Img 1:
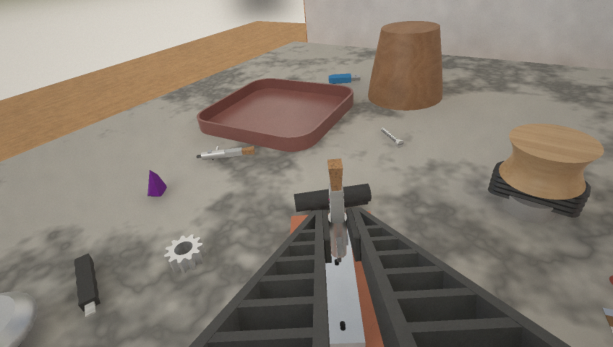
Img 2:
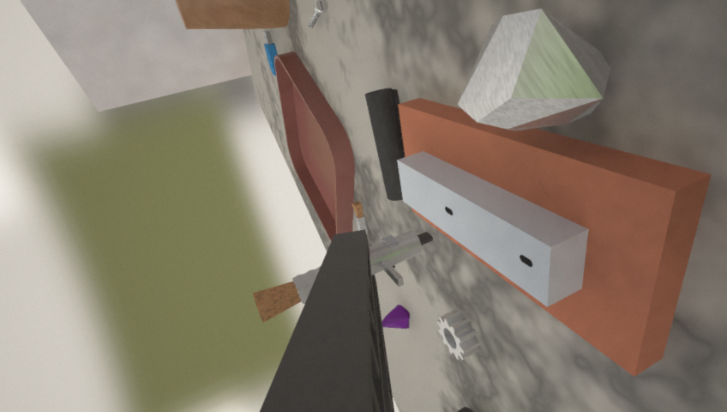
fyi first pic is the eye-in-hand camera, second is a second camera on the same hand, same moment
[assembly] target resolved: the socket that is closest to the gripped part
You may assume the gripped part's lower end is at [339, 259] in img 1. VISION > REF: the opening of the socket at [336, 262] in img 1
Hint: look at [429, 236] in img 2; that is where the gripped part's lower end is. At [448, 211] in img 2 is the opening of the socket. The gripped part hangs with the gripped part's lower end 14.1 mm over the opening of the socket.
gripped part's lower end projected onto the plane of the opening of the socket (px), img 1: [340, 278]
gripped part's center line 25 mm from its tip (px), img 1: [337, 220]
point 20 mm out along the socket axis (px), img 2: [397, 231]
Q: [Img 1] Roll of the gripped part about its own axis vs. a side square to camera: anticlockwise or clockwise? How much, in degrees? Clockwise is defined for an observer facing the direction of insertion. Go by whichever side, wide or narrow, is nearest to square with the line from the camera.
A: Unclear from this view: somewhere between 14° clockwise and 22° anticlockwise. I'd look again from closer, or from another side.
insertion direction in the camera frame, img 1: [0.09, 0.82, 0.57]
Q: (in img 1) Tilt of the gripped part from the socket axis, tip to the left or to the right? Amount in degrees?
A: 0°
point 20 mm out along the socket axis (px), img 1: [335, 234]
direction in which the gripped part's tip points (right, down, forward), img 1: [0.09, 0.82, 0.57]
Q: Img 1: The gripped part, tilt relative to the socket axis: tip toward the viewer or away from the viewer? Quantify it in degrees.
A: 0°
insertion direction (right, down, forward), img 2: [0.90, -0.33, 0.29]
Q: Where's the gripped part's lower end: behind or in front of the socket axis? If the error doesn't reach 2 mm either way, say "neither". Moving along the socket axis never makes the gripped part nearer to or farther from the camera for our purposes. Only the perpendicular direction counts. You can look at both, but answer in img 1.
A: in front
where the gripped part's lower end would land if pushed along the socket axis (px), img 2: [467, 220]
